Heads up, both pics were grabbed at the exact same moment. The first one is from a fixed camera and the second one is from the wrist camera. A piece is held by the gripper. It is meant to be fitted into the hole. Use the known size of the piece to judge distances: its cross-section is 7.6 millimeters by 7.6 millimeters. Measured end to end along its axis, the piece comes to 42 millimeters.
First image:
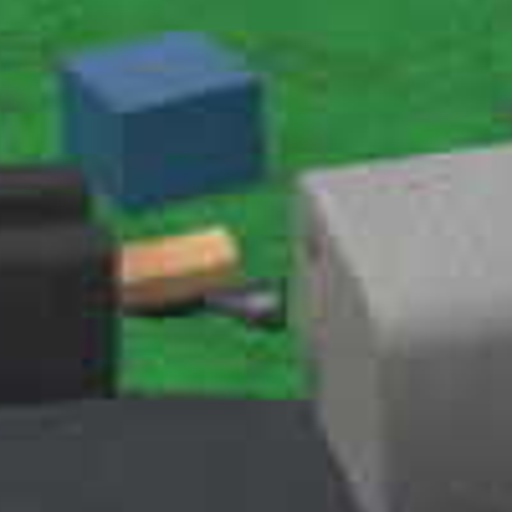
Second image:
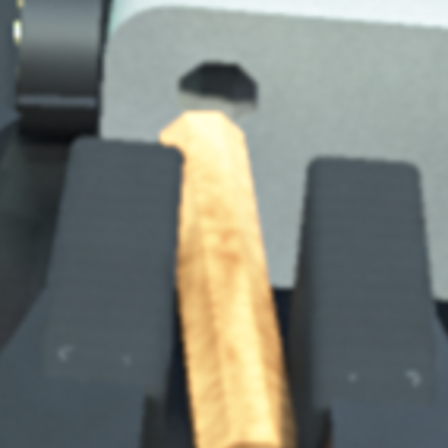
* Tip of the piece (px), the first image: (229,258)
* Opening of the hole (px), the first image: (313,262)
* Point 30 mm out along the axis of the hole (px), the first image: (84,295)
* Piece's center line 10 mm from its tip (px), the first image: (155,273)
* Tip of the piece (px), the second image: (199,145)
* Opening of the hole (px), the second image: (217,95)
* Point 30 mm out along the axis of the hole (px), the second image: (204,293)
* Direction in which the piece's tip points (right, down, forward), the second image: [-0.11, -0.57, 0.82]
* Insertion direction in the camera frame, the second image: [0.02, -0.56, 0.83]
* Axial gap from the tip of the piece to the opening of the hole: 10.7 mm
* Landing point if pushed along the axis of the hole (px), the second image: (204,81)
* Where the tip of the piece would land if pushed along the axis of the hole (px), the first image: (310,247)
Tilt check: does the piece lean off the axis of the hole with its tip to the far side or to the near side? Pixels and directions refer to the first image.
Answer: Far side
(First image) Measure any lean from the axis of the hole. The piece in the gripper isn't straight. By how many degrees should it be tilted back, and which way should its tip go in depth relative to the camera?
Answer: 7°, tip toward the camera
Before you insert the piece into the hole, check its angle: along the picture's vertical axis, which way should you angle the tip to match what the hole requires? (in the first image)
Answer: Down
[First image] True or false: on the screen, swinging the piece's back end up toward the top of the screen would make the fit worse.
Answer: False
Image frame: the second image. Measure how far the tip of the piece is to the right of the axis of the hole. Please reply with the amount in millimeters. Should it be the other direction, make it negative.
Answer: -1.4
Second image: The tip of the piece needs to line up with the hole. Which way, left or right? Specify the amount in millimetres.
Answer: Right, 1.4 mm
